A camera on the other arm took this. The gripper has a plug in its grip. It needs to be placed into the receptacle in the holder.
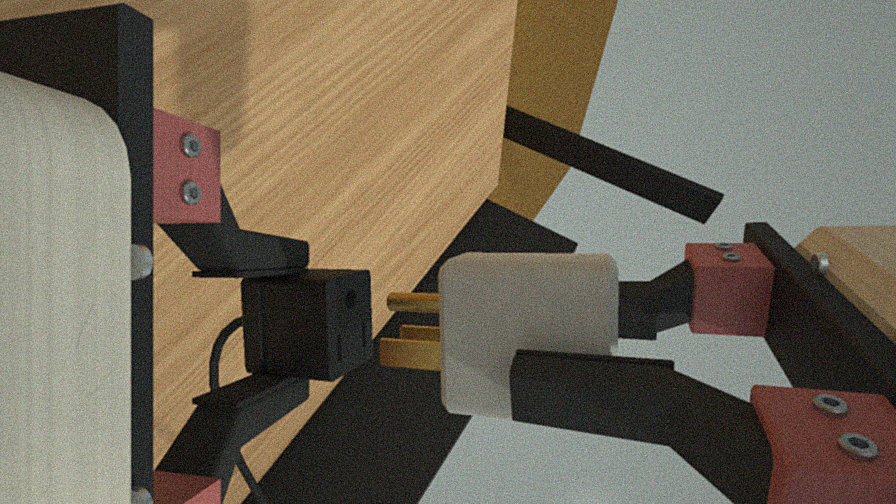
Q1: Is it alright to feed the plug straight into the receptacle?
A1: Yes. It's lined up and straight, so push it straight in.

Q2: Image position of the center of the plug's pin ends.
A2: (390, 324)

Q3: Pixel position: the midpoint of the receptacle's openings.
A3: (351, 321)

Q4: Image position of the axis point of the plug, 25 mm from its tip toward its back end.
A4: (487, 329)

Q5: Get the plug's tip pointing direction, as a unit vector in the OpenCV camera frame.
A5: [-0.95, -0.01, 0.31]

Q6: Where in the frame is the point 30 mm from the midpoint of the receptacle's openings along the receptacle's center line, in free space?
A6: (462, 328)

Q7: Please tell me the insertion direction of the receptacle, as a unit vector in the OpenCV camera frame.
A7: [-0.95, -0.01, 0.31]

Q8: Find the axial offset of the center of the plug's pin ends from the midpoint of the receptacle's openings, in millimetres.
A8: 11

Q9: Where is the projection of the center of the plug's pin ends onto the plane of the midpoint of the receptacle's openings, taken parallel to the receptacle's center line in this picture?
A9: (351, 321)

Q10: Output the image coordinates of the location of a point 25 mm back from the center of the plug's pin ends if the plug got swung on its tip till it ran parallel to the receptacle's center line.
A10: (487, 329)
